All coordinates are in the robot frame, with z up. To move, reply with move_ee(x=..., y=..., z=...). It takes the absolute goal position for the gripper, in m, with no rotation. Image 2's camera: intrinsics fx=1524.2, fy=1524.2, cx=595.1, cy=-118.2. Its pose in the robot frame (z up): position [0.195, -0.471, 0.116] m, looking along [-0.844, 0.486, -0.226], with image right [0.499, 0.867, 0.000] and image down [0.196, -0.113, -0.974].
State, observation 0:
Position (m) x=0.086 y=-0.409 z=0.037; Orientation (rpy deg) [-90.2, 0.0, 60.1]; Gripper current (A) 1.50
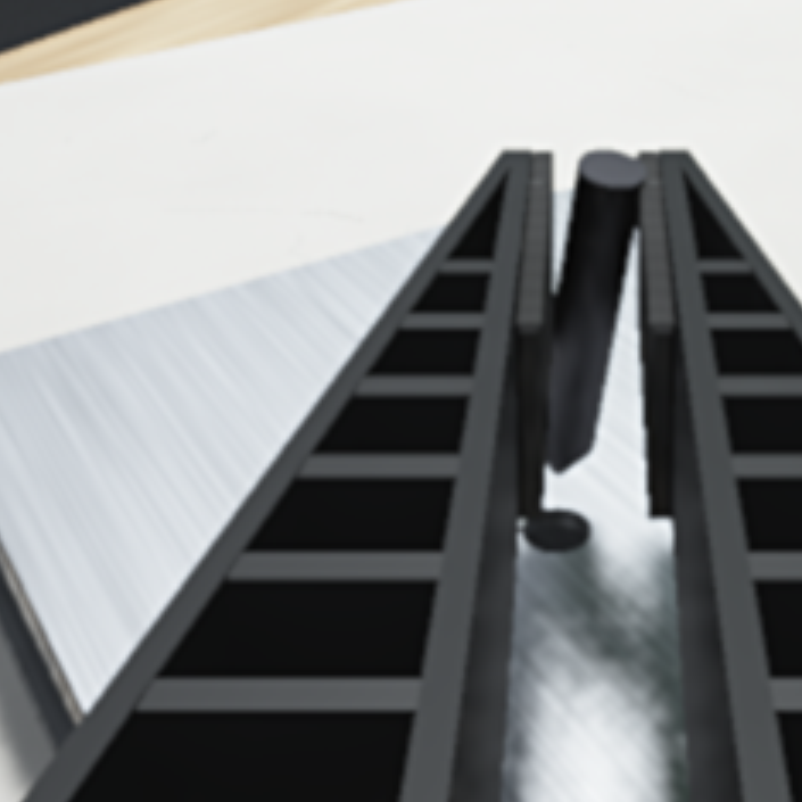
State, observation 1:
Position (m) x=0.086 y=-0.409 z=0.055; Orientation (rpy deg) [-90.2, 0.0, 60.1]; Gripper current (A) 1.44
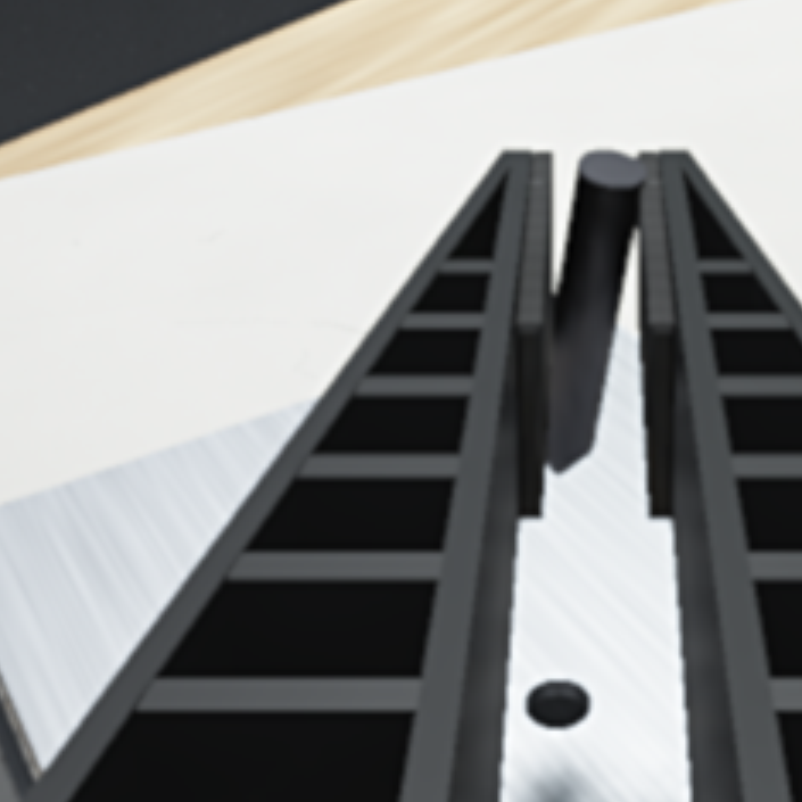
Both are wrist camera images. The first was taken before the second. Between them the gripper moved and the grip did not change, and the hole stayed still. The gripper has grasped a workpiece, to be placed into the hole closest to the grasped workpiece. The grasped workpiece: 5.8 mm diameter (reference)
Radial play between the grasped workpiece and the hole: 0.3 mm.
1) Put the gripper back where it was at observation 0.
move_ee(x=0.086, y=-0.409, z=0.037)

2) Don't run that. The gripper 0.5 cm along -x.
move_ee(x=0.081, y=-0.409, z=0.055)
